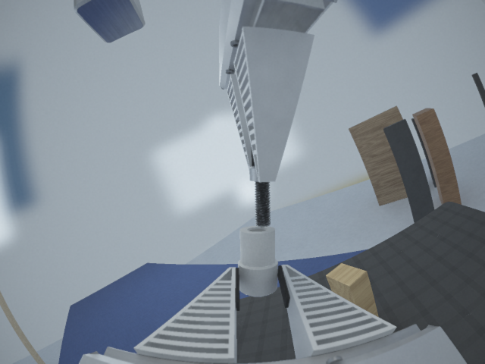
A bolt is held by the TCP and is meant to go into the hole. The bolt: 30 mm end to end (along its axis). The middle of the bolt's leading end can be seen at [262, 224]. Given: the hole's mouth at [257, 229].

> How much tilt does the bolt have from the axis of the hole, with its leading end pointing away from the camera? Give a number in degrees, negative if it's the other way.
7
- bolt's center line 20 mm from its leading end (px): [262, 186]
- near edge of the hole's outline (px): [257, 231]
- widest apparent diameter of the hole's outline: 17 px
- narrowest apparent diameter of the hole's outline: 4 px
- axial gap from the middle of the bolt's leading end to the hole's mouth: 2.2 mm
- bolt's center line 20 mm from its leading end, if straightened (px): [262, 185]
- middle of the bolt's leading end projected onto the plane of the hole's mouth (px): [263, 228]
